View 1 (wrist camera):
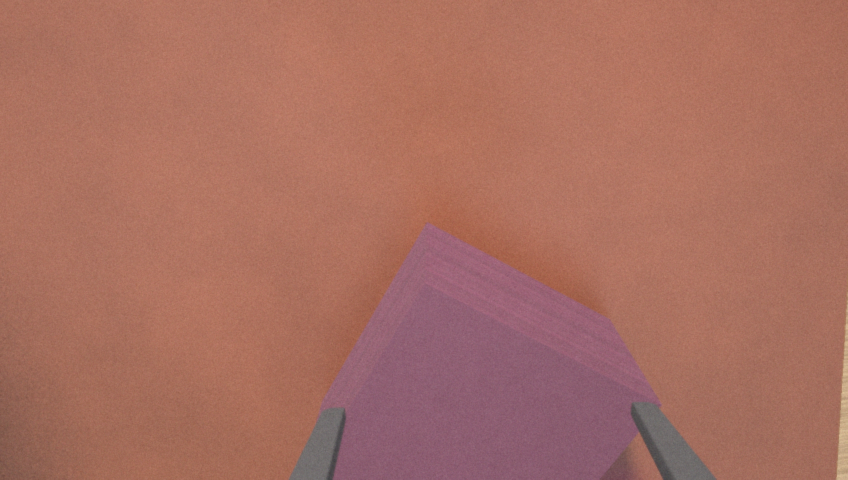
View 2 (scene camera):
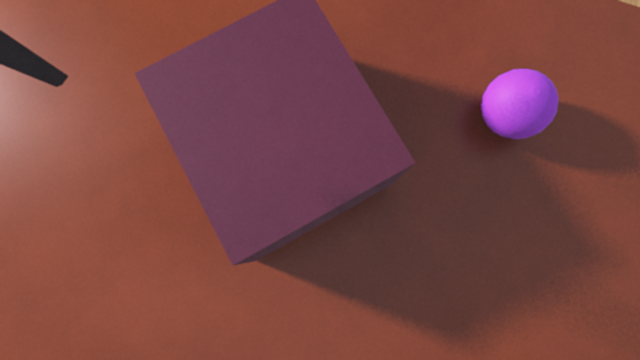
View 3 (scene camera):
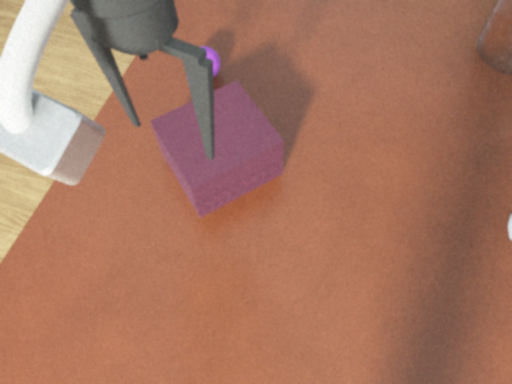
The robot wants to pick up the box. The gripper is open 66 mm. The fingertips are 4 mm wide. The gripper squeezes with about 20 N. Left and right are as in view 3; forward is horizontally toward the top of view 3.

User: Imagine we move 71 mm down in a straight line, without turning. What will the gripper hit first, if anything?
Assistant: Nothing
